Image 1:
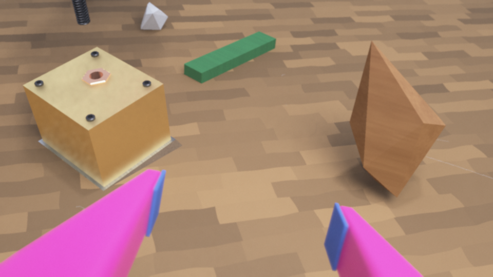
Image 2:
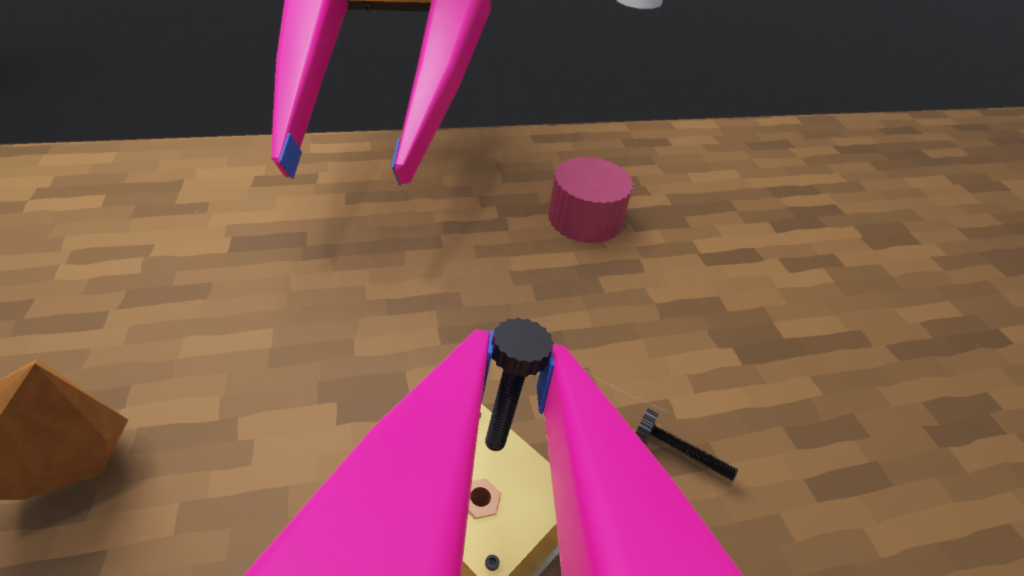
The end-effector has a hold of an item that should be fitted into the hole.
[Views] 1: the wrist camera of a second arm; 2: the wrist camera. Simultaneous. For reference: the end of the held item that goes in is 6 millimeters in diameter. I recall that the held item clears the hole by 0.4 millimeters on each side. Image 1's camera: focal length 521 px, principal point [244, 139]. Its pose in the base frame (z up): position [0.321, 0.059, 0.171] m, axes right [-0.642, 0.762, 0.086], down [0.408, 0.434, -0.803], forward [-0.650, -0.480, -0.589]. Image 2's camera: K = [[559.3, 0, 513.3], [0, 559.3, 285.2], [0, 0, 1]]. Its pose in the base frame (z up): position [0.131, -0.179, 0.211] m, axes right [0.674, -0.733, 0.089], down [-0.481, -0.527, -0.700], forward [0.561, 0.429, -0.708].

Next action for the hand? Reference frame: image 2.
It's lined up and straight, so guide it straight in.

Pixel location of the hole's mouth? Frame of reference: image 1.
[96, 75]

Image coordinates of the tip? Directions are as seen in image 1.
[83, 22]

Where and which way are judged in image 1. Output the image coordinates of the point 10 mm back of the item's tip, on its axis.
[79, 1]

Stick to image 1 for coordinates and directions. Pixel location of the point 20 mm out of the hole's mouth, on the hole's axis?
[87, 39]

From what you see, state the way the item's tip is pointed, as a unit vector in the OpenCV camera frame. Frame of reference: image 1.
[0.00, 0.74, 0.67]

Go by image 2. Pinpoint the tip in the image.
[495, 442]

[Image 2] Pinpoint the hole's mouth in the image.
[480, 496]

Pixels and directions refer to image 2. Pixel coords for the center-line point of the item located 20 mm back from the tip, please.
[507, 397]

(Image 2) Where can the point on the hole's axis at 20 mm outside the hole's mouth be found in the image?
[490, 460]

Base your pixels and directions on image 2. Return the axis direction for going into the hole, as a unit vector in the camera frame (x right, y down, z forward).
[-0.18, 0.76, 0.62]

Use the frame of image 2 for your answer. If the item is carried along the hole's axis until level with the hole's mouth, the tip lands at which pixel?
[479, 497]

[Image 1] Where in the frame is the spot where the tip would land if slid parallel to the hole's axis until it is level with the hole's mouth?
[96, 75]
